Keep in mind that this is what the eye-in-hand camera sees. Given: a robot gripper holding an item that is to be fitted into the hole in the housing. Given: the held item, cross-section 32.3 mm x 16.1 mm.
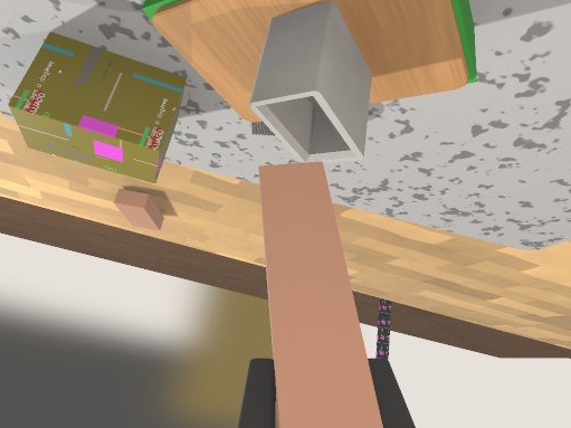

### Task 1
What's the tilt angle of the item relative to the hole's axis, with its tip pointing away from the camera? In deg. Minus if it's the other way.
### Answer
17
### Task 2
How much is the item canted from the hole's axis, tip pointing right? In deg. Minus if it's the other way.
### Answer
-14
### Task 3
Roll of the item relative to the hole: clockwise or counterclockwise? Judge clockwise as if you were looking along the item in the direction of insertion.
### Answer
Clockwise
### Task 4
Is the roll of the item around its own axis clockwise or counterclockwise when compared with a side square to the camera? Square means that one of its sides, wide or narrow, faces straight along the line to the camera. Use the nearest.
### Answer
Clockwise
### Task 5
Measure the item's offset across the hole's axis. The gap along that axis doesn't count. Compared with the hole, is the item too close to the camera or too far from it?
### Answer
Too close
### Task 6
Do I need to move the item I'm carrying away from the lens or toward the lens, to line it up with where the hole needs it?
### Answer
I need to move it away from the lens.
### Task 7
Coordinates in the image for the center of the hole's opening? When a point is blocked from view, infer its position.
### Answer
(309,133)
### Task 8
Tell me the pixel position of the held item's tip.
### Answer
(290,203)
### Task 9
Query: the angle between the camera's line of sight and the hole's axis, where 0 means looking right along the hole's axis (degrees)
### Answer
58
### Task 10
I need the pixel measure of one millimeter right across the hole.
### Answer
2.9
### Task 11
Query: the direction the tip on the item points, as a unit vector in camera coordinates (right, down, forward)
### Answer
[-0.09, -0.71, 0.69]
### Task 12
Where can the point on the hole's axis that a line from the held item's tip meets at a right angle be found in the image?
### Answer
(294,223)
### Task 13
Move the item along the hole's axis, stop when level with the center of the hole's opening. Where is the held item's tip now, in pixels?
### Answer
(307,106)
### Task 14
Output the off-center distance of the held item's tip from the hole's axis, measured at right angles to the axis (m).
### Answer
0.0155
